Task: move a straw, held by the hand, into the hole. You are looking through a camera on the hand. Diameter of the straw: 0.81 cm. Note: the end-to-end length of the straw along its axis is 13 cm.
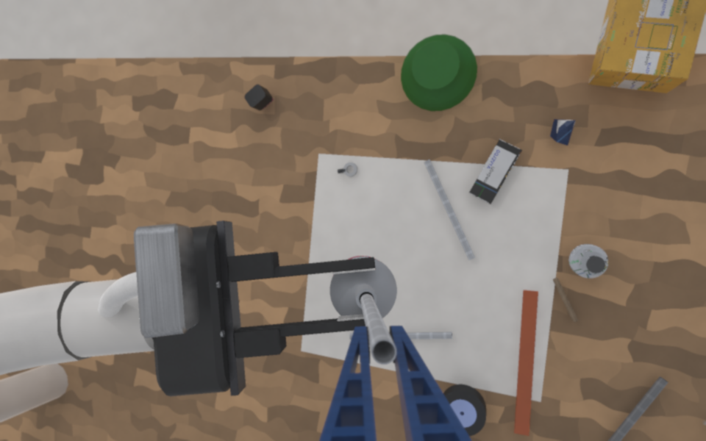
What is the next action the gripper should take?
It's lined up and straight, so slide it straight in.
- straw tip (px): x=366, y=300
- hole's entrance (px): x=366, y=299
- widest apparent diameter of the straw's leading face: 13 px
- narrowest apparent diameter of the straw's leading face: 13 px
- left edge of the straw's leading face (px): x=360, y=300
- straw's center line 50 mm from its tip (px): x=371, y=313
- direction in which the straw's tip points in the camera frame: [-0.01, 0.06, 1.00]
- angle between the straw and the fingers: 26°

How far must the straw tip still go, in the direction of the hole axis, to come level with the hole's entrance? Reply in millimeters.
Unclear when looking along the axis: probably 0 to 11 mm. A side view would settle it.
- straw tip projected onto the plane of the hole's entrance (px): x=366, y=299
